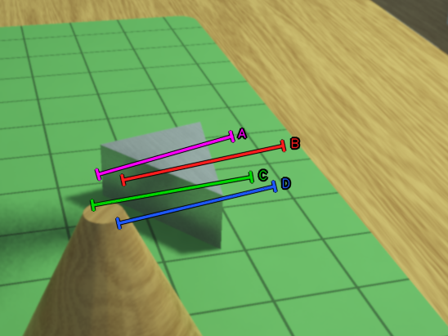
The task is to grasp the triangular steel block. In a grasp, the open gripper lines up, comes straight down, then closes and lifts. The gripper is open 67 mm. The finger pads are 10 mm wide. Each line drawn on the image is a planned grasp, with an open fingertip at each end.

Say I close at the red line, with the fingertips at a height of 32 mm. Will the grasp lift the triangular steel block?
No.
